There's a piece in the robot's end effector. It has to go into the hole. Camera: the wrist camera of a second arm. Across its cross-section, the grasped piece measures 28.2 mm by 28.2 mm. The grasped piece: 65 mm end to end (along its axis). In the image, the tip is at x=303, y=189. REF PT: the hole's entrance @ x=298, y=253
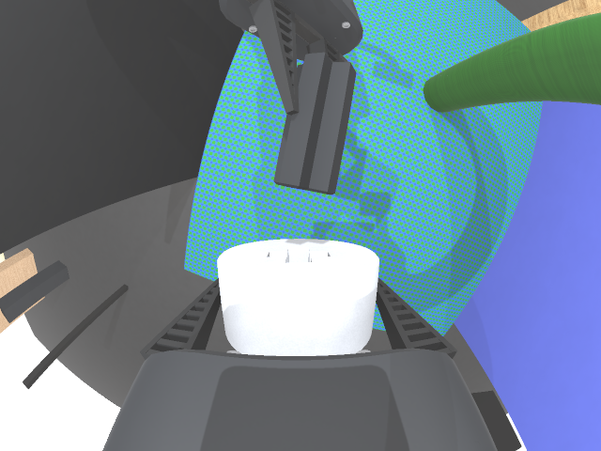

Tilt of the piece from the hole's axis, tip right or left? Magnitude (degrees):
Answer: left, 11°
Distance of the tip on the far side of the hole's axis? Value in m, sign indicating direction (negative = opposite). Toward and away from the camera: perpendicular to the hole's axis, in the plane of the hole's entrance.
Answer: +0.0021
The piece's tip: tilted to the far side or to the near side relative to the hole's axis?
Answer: far side
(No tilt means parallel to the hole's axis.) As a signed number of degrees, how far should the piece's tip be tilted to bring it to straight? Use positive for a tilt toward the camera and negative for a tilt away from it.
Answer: +3°
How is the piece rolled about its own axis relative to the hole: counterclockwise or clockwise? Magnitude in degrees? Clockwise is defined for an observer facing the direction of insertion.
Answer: clockwise, 28°
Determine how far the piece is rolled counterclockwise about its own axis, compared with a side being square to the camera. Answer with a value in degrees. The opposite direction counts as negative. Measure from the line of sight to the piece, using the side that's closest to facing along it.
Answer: -27
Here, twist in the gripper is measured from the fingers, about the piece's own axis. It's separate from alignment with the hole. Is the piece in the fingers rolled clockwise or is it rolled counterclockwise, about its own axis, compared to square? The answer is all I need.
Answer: counterclockwise
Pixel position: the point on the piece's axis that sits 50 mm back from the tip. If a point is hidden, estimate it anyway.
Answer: x=322, y=91
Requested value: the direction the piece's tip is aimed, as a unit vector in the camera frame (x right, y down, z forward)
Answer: [-0.19, 0.97, 0.16]
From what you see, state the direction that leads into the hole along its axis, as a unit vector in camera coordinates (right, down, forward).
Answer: [0.00, 0.99, 0.12]
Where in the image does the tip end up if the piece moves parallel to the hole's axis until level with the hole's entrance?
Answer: x=303, y=252
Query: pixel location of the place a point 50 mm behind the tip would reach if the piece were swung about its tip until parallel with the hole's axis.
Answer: x=303, y=91
